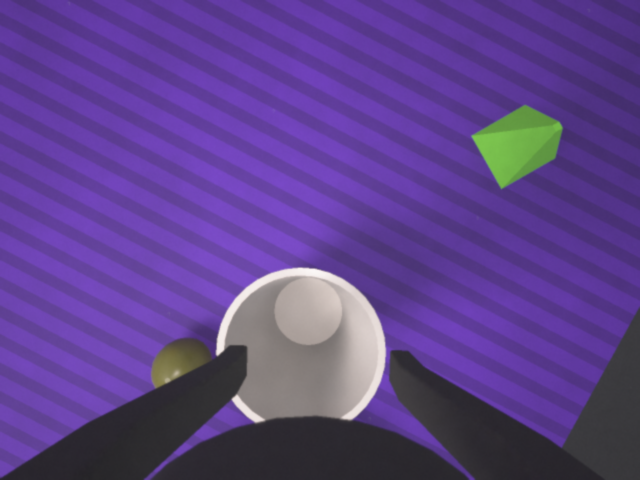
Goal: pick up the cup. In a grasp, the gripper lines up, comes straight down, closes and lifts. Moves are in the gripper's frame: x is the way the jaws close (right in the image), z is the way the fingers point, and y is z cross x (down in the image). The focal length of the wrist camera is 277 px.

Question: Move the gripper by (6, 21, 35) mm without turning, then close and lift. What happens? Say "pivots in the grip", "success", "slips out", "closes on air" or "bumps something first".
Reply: bumps something first

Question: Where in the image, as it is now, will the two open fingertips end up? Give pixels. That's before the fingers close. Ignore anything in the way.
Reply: (273, 369) and (384, 373)
